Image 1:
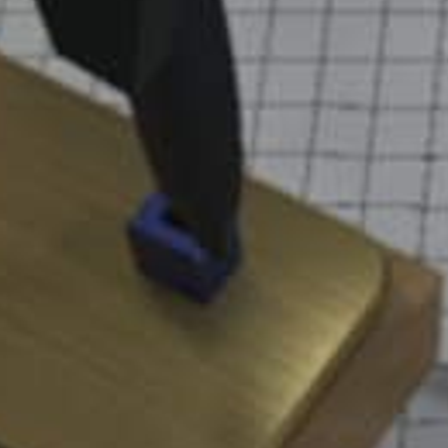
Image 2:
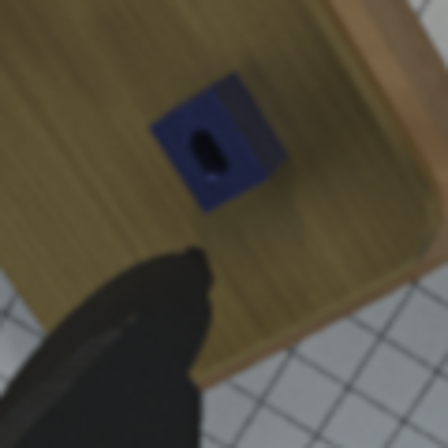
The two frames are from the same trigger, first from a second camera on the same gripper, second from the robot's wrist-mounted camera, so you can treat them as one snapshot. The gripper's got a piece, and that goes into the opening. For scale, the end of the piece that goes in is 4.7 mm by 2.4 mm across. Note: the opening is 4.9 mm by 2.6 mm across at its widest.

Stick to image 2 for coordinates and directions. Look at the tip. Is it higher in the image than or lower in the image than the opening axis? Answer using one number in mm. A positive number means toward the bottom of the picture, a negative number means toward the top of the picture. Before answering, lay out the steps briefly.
Tip at x=200, y=266, opening at x=207, y=154
Gap along the axis ≈ 5.8 mm
Pushed straight in, it lands at x=216, y=247
Its miss has a component of 93.2 px toward the bottom of the picture
Scale that way ≈ 9.86 px/mm
Offset = 93.2 / 9.86 = 9.5 mm
So: 9.5
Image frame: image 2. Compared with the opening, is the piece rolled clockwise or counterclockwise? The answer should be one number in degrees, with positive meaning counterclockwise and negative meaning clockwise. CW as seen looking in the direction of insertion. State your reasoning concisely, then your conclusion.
Across its tip, its midline runs from x=193, y=246 to x=206, y=285
Matched to the opening, that would run from x=188, y=248 to x=211, y=283
So it's rolled about 16° clockwise
So: -16
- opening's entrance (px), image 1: x=179, y=217
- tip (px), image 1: x=211, y=247
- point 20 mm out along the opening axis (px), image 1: x=152, y=91
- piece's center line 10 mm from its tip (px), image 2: x=168, y=302
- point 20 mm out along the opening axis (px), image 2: x=141, y=215
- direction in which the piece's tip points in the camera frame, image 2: [0.10, -0.38, 0.92]
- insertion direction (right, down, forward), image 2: [0.10, -0.38, 0.92]
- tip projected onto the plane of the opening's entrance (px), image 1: x=217, y=279
